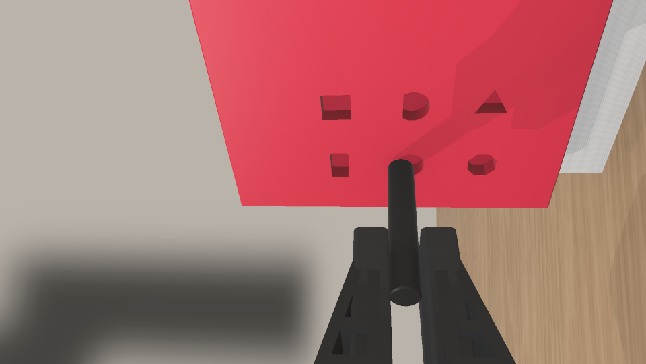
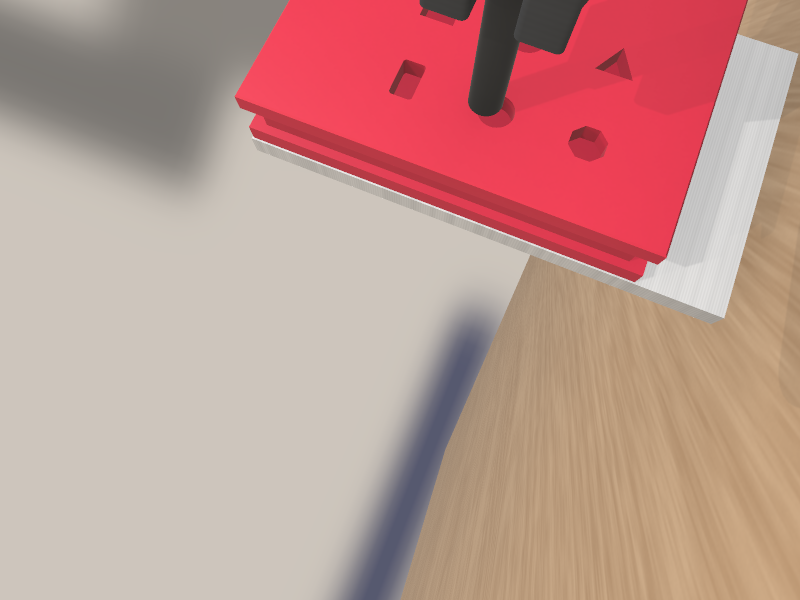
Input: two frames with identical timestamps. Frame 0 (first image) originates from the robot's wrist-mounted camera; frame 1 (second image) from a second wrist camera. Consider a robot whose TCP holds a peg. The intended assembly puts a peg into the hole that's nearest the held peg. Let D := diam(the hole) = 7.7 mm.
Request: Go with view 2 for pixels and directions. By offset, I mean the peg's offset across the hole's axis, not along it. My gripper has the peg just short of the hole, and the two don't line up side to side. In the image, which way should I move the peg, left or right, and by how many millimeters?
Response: Right, 3 mm
